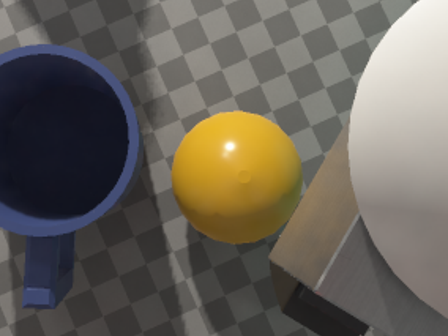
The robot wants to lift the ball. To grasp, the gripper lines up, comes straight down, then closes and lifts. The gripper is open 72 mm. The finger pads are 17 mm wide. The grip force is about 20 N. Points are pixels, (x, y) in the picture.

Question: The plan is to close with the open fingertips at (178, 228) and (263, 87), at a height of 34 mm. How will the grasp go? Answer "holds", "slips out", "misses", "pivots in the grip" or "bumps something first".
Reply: holds
